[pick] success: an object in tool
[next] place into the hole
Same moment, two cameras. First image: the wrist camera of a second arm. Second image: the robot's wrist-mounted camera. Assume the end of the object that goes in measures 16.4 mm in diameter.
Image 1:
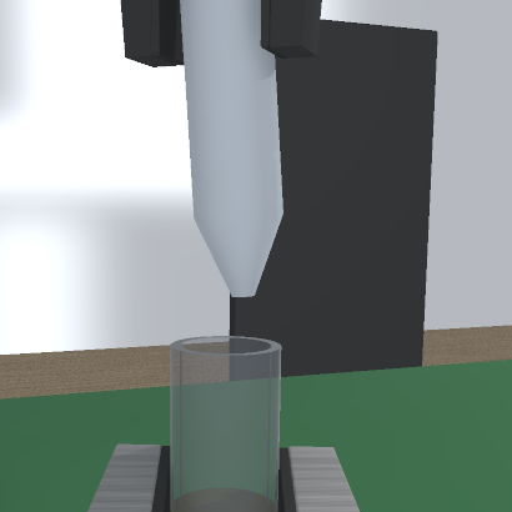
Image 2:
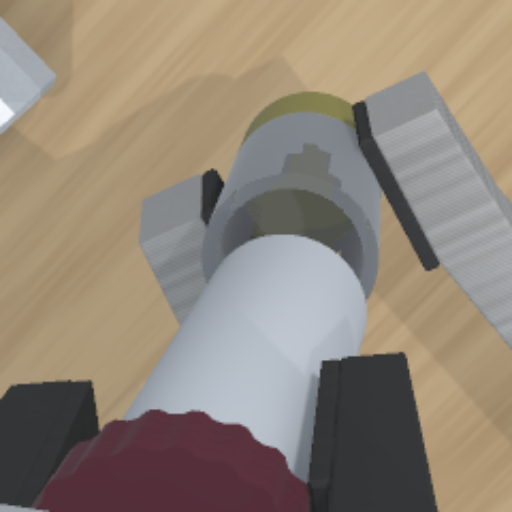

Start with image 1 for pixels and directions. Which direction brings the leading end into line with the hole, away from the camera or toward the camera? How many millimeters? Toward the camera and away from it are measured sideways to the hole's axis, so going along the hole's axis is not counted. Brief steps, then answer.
Image 1: leading end at (243, 296), hole at (225, 345)
Image 2: leading end at (306, 266), hole at (290, 259)
Let g be the gap along the axis, d the offset away from image 1's camera, and s the offset to the right in image 1
s ≈ 3.1 mm
In image 1 it looks 9.0 mm out along the axis: 0.98 g + 0.18 d = 9.0
In image 2 it looks 0.4 mm out along the axis: 0.32 g - 0.76 d - 0.57 s = 0.4
Solving: g = 9.0 mm, d = 0.9 mm
So: 0.9 mm toward
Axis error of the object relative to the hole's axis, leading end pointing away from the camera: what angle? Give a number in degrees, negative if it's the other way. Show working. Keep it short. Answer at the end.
If it were straight, the object would be seen about 84° from end-on
It's seen about 86° from end-on
Its back end leans 86 - 84 = 2° away from the camera, so its leading end points toward the camera
So: -2
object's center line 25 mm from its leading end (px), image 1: (235, 159)
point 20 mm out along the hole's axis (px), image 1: (226, 236)
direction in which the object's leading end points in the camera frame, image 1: [0.06, 0.99, 0.09]
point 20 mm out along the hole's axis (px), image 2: (276, 320)
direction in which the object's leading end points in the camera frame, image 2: [0.07, -0.22, 0.97]
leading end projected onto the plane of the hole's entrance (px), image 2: (311, 241)
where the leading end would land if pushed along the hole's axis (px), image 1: (242, 344)
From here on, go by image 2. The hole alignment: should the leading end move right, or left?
left
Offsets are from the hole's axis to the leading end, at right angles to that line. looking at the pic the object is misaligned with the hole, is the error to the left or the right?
to the right
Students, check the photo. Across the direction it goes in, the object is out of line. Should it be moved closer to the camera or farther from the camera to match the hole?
Farther
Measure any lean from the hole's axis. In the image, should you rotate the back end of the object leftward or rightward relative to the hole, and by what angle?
Rightward, 5°
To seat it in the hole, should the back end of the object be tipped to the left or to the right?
right
